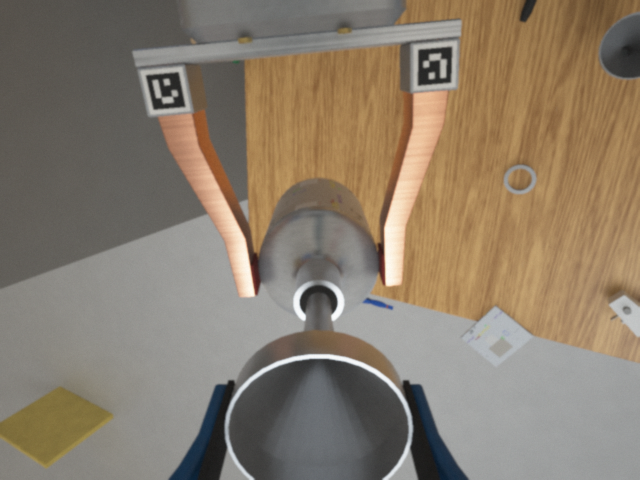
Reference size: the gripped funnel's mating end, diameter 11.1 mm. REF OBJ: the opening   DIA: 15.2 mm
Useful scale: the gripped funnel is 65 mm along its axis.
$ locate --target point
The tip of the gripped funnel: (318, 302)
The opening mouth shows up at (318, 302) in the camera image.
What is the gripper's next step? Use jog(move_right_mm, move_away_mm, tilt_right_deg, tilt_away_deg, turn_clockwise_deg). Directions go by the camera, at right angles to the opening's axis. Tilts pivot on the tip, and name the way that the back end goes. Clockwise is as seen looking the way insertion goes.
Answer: jog(0.0, 0.0, 0, 0, 0)
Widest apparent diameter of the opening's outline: 40 px
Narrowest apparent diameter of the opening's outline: 35 px
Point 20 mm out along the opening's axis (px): (318, 331)
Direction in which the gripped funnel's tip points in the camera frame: [0.00, -0.33, 0.94]
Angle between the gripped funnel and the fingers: 0°
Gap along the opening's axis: 0.2 mm
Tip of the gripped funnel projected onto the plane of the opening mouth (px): (318, 302)
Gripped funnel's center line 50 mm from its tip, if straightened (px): (318, 391)
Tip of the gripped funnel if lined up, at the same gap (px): (318, 302)
